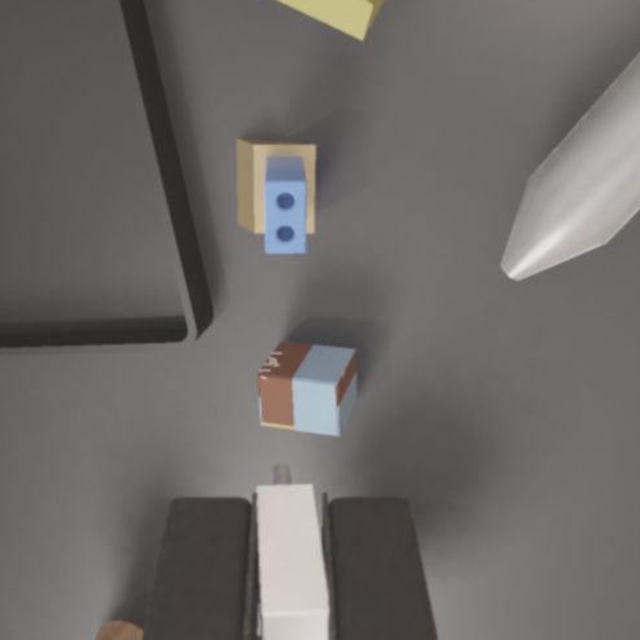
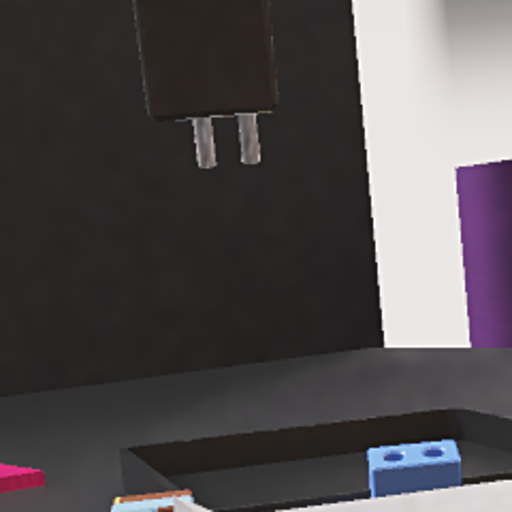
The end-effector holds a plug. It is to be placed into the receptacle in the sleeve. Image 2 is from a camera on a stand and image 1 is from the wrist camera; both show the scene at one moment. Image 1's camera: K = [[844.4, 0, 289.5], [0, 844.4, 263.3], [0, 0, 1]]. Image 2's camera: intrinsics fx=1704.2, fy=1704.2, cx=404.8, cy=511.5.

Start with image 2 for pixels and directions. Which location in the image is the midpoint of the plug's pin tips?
(229, 163)

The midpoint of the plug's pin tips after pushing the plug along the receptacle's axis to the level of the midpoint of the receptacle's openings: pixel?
(263, 465)

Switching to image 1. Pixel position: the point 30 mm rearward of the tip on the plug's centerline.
(292, 618)

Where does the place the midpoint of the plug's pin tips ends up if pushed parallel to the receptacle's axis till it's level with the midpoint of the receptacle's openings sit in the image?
(278, 333)

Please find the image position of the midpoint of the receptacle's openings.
(285, 218)

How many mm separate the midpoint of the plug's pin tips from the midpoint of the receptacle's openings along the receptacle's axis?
61.2 mm

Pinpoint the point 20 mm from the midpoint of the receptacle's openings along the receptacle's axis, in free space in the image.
(287, 249)

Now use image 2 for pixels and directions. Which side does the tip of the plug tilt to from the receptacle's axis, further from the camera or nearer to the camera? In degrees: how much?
Further, 2°

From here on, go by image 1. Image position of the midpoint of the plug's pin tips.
(281, 489)

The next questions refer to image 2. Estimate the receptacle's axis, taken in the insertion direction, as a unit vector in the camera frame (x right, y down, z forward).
[0.06, 0.88, 0.47]

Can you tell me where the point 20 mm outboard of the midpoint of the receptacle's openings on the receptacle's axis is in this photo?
(407, 360)

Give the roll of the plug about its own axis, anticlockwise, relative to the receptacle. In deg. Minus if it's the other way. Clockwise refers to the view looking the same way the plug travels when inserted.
0

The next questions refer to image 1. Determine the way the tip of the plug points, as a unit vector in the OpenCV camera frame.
[-0.06, -0.38, 0.92]

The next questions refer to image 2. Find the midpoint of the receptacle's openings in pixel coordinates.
(413, 453)

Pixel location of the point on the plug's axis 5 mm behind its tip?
(226, 136)

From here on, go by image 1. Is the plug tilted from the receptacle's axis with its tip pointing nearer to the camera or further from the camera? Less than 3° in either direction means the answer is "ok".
ok
